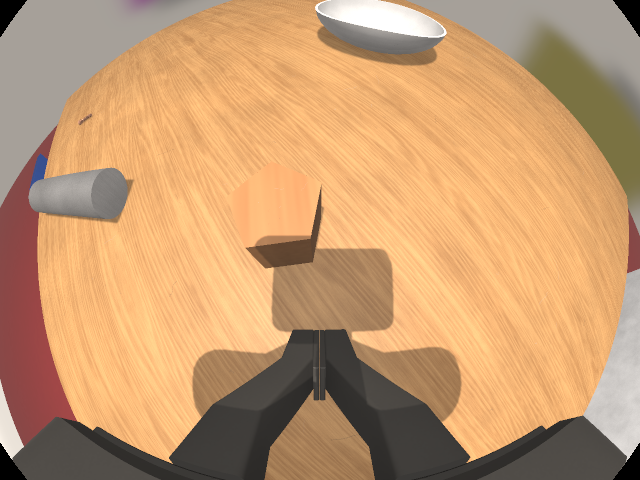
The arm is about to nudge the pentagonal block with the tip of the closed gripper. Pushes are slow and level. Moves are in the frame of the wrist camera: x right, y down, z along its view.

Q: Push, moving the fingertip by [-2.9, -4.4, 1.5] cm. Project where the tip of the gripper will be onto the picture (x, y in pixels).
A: [261, 249]

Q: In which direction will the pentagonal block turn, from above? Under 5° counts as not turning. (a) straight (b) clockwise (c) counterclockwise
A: b
